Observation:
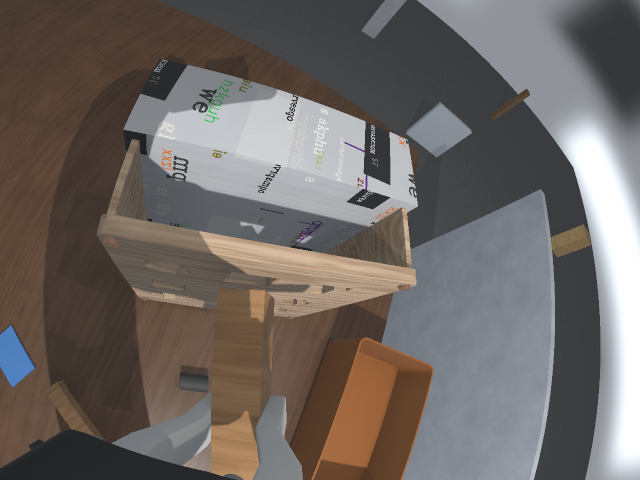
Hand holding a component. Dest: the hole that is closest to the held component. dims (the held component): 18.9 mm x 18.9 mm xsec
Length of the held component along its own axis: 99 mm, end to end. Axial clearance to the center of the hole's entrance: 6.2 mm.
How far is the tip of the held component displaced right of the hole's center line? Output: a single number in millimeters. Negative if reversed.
-1
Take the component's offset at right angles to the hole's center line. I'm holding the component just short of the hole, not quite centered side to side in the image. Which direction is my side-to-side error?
Leftward.
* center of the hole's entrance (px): (250, 280)
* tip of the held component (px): (247, 294)
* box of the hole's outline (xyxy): [224, 272, 279, 287]
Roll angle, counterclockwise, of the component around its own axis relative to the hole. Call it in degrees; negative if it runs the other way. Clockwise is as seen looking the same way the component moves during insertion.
29
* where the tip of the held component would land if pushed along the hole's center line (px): (248, 279)
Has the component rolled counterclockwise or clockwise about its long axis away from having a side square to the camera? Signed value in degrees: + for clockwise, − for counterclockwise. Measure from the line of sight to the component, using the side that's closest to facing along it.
-17
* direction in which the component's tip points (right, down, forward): [0.02, -0.93, 0.36]
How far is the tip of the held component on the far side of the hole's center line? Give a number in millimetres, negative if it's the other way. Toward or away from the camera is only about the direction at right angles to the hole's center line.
-2
